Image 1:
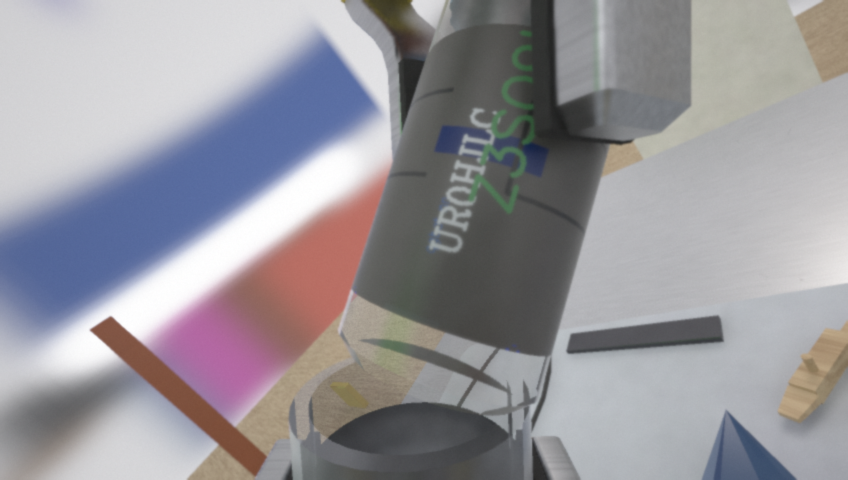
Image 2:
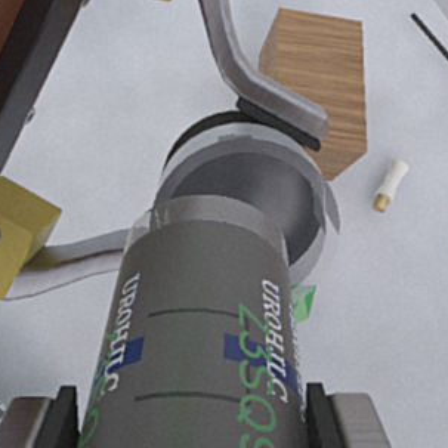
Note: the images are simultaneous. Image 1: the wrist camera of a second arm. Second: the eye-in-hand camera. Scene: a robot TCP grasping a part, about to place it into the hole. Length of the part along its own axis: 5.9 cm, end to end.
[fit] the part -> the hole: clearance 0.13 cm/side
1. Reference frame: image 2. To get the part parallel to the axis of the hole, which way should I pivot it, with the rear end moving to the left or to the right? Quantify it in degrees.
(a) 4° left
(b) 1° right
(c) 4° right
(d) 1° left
c
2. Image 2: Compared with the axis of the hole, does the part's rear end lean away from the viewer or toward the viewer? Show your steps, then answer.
If it were straight, the part would be seen about 26° from end-on
It's seen about 48° from end-on
Its rear end leans 48 - 26 = 22° away from the viewer, so its leading end points toward the viewer
Final answer: away
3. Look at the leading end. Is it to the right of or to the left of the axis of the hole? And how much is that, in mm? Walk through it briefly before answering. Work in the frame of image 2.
Leading end at (206, 245), hole at (244, 230)
Gap along the axis ≈ 5.0 mm
Pushed straight in, it lands at (206, 231)
Its miss has a component of 37.9 px to the left
Scale that way ≈ 5.81 px/mm
Offset = 37.9 / 5.81 = 6.5 mm
Final answer: 6.5 mm left
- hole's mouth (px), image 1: (410, 387)
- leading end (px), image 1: (432, 370)
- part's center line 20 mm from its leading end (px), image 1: (477, 220)
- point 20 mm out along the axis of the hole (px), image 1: (403, 249)
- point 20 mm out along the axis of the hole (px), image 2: (254, 296)
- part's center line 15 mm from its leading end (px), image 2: (201, 330)
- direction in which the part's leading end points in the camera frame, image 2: [0.03, -0.52, 0.86]
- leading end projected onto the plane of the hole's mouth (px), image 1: (433, 408)
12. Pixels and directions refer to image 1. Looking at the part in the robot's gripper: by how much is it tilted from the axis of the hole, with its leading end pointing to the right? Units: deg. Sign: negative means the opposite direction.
-20
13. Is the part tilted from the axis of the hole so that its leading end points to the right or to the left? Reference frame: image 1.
left
